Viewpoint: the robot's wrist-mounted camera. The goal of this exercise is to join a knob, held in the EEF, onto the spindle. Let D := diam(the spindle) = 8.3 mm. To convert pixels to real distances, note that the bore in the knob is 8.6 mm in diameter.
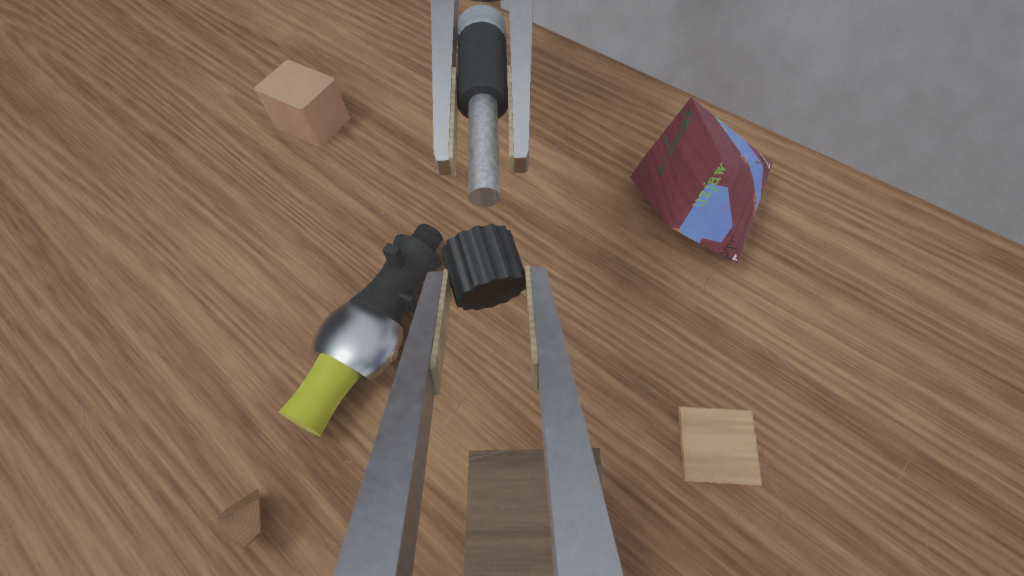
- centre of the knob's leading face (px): (476, 243)
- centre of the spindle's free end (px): (484, 197)
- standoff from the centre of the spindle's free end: 14.2 mm
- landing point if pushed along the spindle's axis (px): (476, 198)
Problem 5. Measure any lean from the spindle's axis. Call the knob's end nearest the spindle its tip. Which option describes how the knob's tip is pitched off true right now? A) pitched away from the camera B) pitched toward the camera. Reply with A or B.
B
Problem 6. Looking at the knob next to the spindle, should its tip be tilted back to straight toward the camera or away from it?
Its tip should be tilted back away from the camera.
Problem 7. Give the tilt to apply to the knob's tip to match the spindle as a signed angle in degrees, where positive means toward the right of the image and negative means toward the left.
+16°
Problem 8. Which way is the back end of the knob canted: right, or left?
It's canted right.
